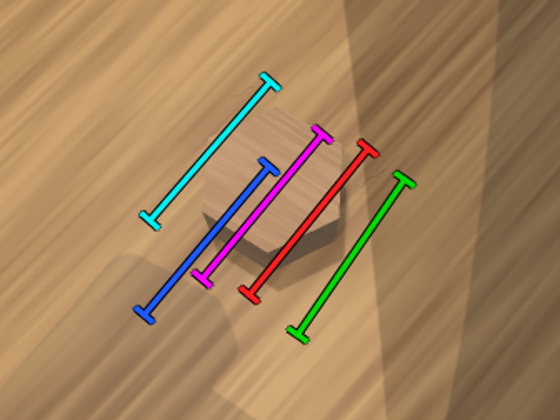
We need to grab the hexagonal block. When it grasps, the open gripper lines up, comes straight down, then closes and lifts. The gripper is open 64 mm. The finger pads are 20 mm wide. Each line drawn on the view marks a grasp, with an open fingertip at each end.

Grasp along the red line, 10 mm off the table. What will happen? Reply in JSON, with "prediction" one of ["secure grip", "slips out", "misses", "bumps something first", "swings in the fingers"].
{"prediction": "secure grip"}
